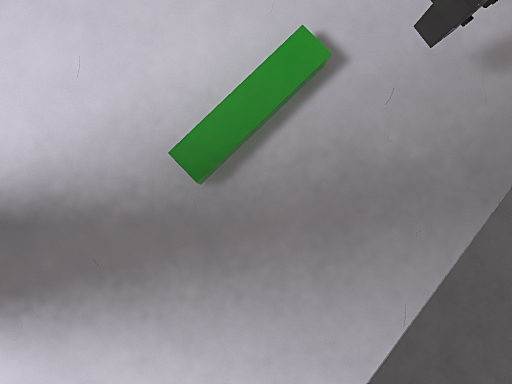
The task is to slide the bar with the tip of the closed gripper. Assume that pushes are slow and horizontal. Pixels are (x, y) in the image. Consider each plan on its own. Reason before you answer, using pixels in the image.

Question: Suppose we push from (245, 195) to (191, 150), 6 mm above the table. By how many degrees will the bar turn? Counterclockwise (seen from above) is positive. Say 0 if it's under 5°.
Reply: Center of mass: (250, 106)
Looking along the push, its line passes 48 mm left of the center of mass.
Pushing on the left turns it clockwise.
Answer: -22

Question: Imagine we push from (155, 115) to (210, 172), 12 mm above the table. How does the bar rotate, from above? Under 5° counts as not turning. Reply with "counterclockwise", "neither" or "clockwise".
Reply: Center of mass: (250, 106)
Looking along the push, its line passes 50 mm right of the center of mass.
Pushing on the right turns it counterclockwise.
Answer: counterclockwise

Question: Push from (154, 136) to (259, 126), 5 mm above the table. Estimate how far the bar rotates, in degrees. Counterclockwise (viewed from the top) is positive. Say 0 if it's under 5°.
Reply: Center of mass: (250, 106)
Looking along the push, its line passes 13 mm right of the center of mass.
Pushing on the right turns it counterclockwise.
Answer: 33
